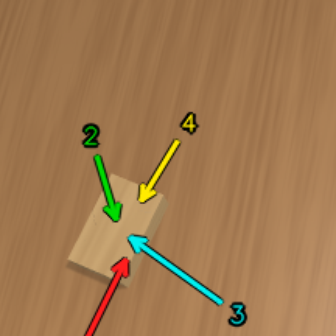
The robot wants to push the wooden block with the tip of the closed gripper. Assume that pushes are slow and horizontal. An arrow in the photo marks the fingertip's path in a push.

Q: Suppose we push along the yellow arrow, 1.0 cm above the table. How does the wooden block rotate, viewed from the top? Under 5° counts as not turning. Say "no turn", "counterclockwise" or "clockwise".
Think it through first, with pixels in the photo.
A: The push goes from (176, 141) to (141, 199).
In the photo, it goes mostly down.
The center of mass is at (119, 230).
The push's line passes through the center of mass.
Pushing down, through the center of mass, slides it with almost no turn.
Answer: no turn
